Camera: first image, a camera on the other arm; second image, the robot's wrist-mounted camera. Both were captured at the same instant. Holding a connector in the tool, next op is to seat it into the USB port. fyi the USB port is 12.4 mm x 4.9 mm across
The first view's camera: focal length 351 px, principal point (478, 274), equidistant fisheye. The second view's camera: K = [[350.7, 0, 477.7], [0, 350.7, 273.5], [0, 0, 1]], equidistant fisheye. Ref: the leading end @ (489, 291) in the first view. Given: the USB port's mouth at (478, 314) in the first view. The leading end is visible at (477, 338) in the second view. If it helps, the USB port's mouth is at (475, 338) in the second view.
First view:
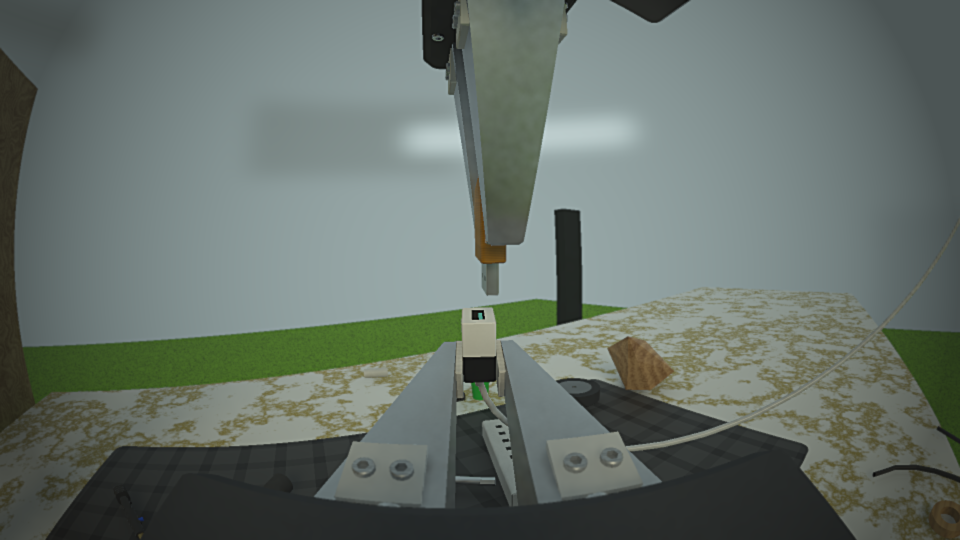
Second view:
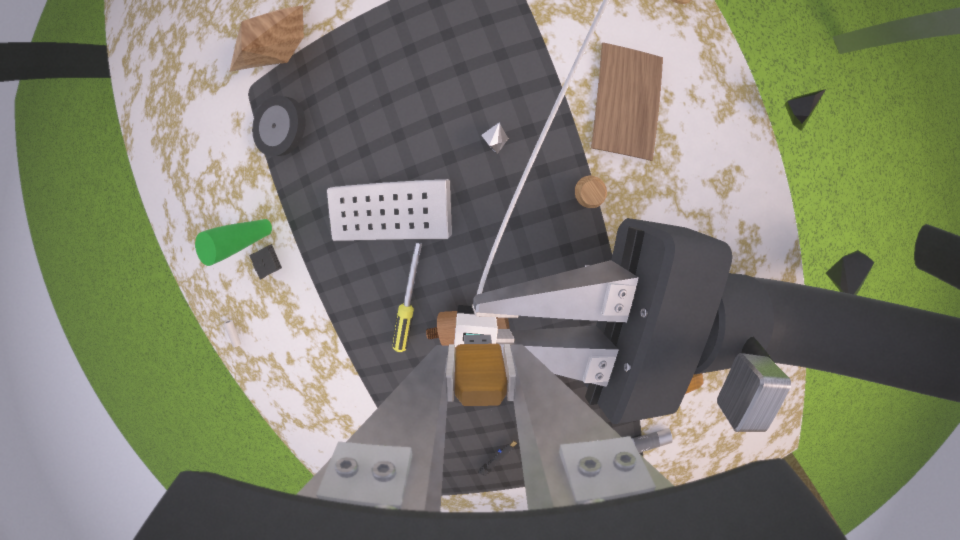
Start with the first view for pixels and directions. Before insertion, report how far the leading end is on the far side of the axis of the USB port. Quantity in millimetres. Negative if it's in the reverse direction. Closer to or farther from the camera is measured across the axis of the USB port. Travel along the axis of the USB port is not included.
0.0
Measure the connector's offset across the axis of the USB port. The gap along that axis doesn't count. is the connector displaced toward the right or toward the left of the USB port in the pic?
toward the right
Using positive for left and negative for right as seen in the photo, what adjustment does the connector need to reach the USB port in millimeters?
+4.6 mm
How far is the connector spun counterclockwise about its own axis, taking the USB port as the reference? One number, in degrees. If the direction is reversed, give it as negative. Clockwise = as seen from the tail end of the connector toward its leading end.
6
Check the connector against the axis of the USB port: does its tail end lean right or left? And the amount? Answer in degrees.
1° right
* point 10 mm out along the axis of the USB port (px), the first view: (477, 288)
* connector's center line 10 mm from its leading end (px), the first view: (489, 265)
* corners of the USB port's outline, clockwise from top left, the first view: (471, 310), (483, 309), (485, 319), (471, 319)
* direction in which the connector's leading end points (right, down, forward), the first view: [0.01, 0.98, 0.20]
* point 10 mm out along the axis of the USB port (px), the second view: (476, 348)
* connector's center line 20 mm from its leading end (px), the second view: (479, 363)
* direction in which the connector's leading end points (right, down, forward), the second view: [-0.03, -0.31, 0.95]
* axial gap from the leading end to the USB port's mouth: 8.9 mm
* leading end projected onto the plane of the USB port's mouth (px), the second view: (477, 329)
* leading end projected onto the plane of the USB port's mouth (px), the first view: (490, 314)
